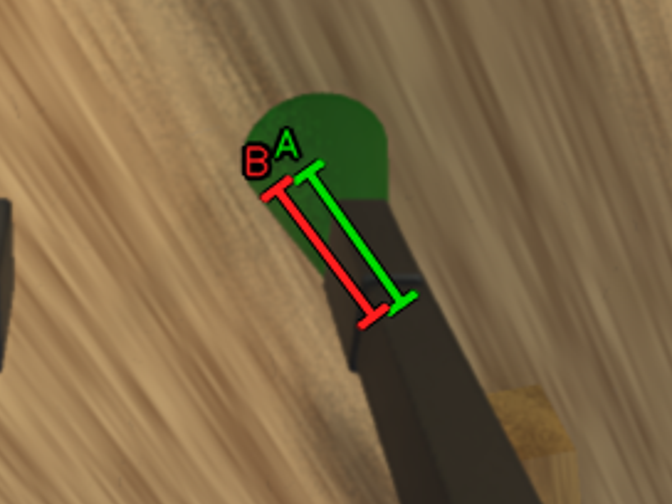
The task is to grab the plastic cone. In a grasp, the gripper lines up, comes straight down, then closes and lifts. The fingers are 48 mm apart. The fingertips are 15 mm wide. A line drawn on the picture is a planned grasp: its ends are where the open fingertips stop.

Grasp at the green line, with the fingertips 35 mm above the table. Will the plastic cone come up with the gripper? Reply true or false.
true
